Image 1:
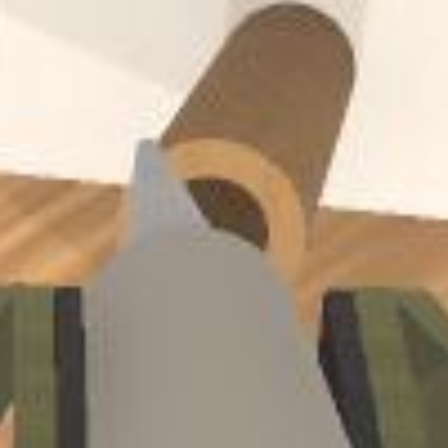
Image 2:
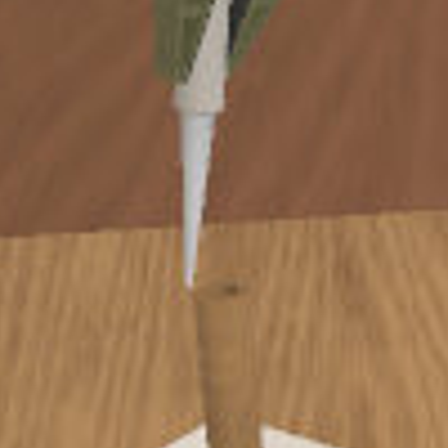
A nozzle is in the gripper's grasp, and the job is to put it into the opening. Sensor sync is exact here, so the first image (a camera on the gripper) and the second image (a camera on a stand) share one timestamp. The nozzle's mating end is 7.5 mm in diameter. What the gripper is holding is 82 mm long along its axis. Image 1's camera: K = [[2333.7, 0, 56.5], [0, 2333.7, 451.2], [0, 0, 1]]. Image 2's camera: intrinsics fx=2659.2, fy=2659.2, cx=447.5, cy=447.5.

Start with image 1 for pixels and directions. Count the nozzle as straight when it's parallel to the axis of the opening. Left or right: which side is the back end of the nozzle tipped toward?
Right

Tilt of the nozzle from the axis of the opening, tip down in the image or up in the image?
Up

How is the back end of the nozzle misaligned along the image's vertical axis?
Tilted down

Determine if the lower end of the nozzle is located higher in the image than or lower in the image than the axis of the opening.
Higher

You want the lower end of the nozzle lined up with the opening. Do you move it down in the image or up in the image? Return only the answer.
Down
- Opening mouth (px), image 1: [210, 234]
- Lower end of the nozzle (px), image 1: [147, 148]
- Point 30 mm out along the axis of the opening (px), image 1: [153, 354]
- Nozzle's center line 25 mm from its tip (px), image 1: [169, 248]
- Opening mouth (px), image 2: [221, 290]
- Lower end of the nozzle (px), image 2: [188, 285]
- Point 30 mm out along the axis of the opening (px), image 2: [210, 166]
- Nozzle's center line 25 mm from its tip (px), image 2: [194, 177]
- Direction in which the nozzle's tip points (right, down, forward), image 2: [-0.08, 0.94, 0.32]
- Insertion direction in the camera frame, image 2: [0.04, 0.90, 0.44]
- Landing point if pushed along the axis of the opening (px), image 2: [189, 292]
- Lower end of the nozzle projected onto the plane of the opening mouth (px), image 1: [150, 143]

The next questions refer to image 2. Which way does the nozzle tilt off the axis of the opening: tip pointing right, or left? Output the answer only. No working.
Left

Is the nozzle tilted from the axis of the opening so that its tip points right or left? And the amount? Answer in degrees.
8° left
